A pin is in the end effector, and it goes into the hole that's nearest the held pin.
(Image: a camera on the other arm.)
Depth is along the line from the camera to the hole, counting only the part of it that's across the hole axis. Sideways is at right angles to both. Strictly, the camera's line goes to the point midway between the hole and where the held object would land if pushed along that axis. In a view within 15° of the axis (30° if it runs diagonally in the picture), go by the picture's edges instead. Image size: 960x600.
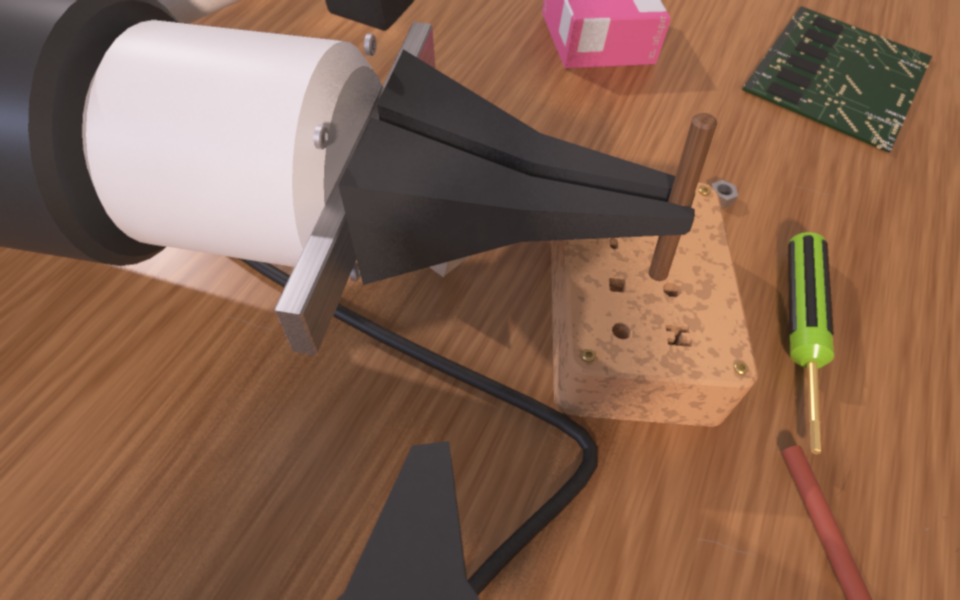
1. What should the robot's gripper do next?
Swing the pin's upper end 5° right, pivoting on its tip. Move the pin 2.6 mm left and 2.7 mm towards the camera. Then guide it straight in.
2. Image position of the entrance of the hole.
(621, 331)
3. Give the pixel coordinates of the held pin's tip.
(657, 275)
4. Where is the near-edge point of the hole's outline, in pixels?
(618, 338)
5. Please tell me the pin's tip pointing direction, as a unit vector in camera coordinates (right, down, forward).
[0.02, 0.60, 0.80]
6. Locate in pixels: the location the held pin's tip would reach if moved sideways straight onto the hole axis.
(645, 278)
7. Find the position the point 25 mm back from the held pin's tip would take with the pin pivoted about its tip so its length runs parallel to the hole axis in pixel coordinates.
(688, 209)
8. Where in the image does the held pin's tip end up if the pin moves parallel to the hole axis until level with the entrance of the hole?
(633, 328)
